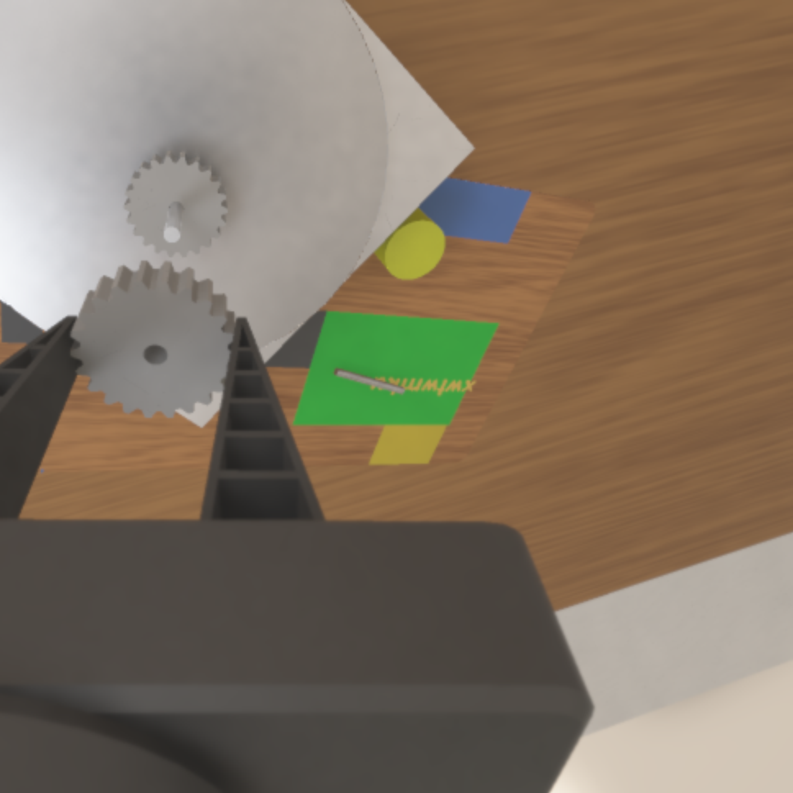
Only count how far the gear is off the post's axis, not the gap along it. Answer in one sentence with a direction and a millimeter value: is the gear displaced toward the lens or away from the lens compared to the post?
It is displaced 6.0 mm away from the lens.
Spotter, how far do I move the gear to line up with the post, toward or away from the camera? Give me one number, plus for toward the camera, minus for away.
+6.0 mm
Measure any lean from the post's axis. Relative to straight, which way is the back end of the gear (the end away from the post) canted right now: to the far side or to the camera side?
Far side
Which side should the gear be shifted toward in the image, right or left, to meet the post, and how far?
Left, 1.2 mm
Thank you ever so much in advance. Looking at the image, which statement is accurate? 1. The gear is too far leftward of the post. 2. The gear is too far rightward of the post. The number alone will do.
2
